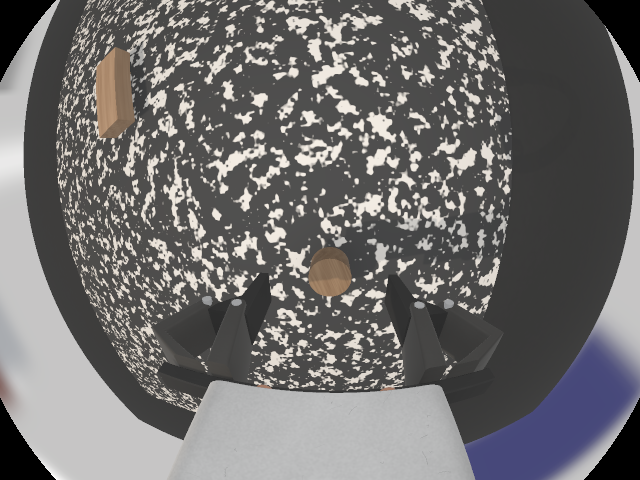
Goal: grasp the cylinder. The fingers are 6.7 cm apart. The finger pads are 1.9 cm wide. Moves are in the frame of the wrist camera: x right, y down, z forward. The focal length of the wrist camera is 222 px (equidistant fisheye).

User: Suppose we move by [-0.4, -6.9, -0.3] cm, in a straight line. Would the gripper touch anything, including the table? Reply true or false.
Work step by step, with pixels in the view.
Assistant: Path of the gripper's tip: [328, 289] to [321, 166]
Height above the table: 3.9 cm to 2.1 cm
Nothing is in the way.
Answer: false
